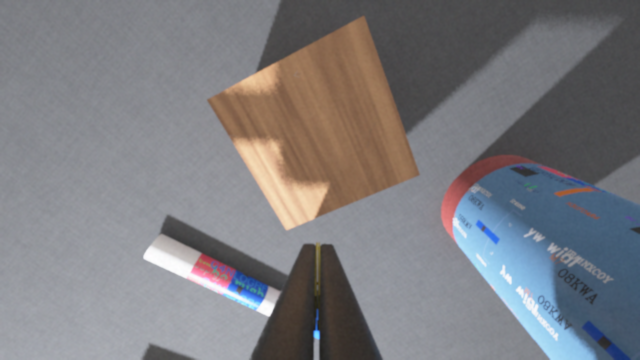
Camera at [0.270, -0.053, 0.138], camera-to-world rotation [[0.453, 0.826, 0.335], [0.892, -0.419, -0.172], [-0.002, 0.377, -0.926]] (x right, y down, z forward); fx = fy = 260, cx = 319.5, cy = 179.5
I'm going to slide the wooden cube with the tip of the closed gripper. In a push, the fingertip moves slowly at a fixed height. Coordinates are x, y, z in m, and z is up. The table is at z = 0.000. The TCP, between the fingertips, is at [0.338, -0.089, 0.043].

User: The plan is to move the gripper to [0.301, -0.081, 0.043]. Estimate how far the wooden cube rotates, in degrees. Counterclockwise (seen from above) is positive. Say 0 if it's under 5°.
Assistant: -26
